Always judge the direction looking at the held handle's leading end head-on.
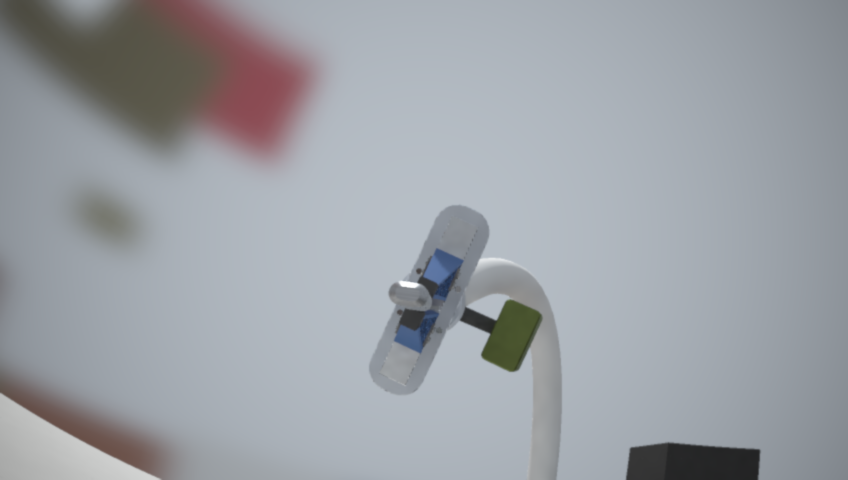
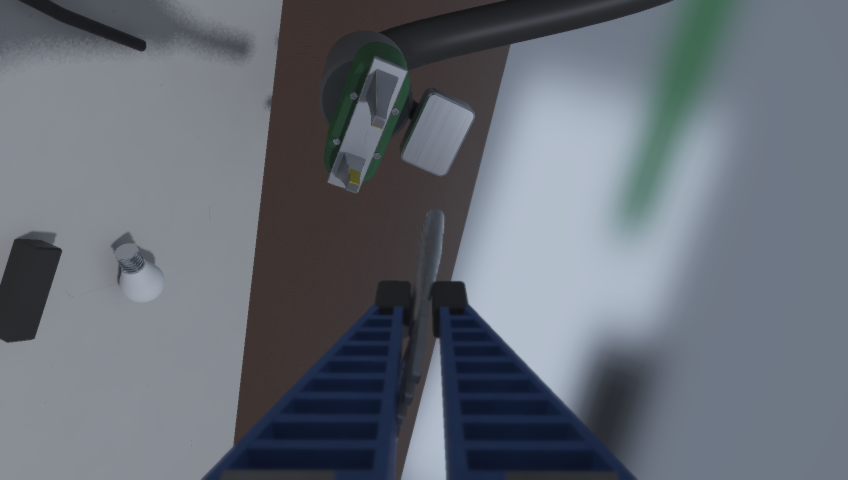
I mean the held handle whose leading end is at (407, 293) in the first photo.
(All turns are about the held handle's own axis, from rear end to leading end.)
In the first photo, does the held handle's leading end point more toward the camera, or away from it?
Toward

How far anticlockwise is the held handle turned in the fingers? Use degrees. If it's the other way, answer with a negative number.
17

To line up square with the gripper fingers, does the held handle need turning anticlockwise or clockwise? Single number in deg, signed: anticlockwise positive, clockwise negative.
-17
